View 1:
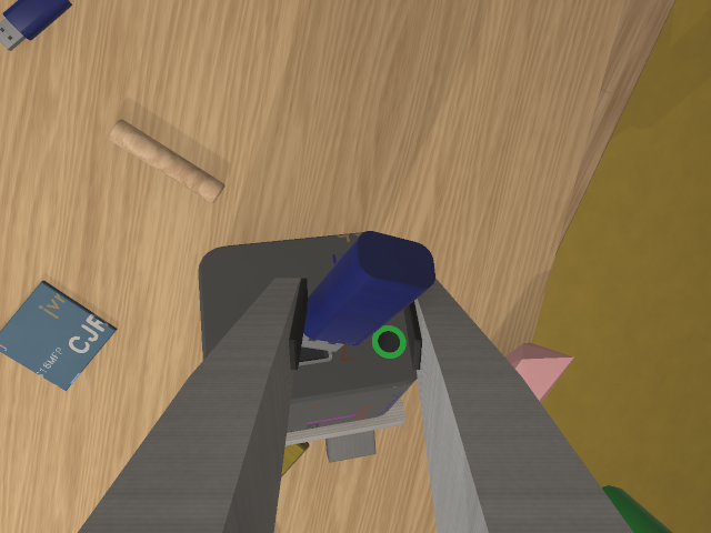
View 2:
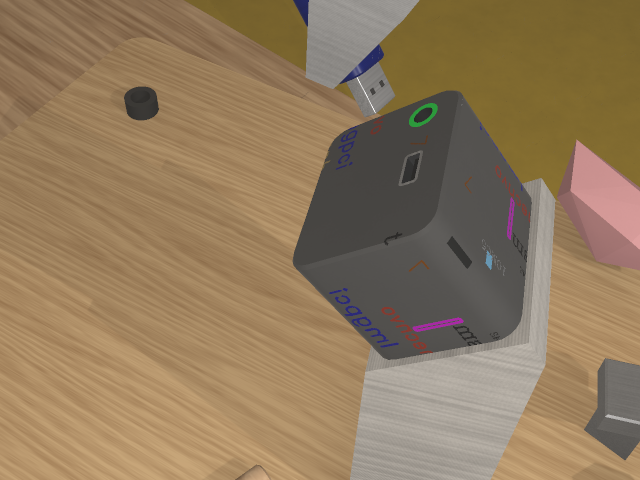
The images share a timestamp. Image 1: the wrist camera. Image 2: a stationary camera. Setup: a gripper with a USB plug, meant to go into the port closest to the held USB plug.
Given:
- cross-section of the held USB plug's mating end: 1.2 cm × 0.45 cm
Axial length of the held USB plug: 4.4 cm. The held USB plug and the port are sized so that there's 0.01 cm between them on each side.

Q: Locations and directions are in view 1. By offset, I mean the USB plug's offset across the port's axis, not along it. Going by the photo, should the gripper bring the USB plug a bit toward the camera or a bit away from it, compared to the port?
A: A bit away from the camera, 4.1 mm.

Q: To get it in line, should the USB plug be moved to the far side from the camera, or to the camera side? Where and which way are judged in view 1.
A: To the far side from the camera, 4.1 mm.

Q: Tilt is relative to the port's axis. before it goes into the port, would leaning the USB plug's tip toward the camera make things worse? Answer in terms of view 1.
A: yes

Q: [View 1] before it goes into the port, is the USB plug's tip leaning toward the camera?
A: yes

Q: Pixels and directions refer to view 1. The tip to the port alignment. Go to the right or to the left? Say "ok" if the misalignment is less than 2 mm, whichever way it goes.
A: ok

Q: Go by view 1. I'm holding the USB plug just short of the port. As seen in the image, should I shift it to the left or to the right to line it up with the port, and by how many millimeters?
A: To the left, 1.3 mm

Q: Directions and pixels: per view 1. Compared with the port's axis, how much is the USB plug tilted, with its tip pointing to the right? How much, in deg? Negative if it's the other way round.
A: -18

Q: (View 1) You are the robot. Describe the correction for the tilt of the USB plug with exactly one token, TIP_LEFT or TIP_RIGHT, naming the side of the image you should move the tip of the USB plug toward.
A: TIP_RIGHT

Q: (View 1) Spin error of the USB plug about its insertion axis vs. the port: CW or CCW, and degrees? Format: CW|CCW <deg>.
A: CW 11

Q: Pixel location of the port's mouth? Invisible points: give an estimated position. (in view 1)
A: (308, 353)

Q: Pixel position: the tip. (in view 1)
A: (314, 340)

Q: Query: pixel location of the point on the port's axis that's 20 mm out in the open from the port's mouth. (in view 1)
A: (310, 331)

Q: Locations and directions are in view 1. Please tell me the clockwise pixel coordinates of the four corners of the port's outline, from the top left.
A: (286, 348), (326, 343), (329, 358), (288, 363)

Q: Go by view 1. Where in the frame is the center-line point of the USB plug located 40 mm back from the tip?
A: (388, 268)

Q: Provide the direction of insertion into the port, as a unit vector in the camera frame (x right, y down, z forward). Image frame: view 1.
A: [-0.12, 0.46, 0.88]

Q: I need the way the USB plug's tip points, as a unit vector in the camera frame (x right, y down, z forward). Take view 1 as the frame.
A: [-0.42, 0.47, 0.78]

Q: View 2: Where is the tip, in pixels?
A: (380, 107)

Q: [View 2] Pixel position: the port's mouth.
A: (410, 168)

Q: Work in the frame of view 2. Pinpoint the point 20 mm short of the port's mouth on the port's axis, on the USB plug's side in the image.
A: (376, 122)

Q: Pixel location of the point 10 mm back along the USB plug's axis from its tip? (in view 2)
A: (364, 76)

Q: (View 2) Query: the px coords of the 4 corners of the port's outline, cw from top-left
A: (407, 157), (420, 152), (414, 179), (401, 184)

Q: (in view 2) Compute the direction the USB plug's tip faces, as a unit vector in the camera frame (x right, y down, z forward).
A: [0.47, 0.83, 0.29]

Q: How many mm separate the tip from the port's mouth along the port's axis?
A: 24.4 mm

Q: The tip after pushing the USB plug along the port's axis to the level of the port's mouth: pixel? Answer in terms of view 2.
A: (423, 163)

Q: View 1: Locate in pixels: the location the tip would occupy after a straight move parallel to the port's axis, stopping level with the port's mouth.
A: (310, 367)

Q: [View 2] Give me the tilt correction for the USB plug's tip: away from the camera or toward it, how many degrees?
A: Away from the camera, 16°

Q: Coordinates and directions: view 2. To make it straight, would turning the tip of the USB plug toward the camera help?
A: No
